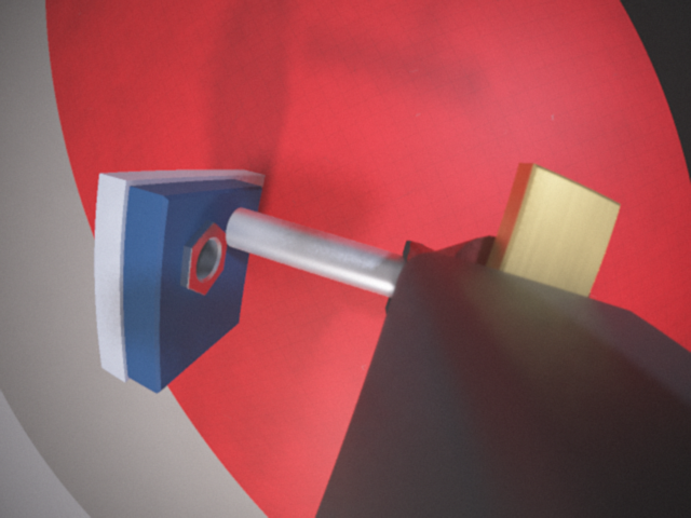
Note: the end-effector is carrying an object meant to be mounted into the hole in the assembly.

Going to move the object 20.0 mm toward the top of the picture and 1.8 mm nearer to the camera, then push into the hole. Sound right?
Not yet. That move goes the wrong way. Move the object 20.0 mm toward the bottom of the picture and 1.8 mm nearer to the camera. Then slide it straight in.
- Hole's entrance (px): [209, 260]
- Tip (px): [236, 227]
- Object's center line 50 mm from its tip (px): [329, 255]
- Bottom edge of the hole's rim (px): [203, 280]
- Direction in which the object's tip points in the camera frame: [-0.95, -0.29, 0.09]
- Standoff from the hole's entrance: 8.3 mm
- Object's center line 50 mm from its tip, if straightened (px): [329, 255]
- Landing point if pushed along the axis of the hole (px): [222, 222]
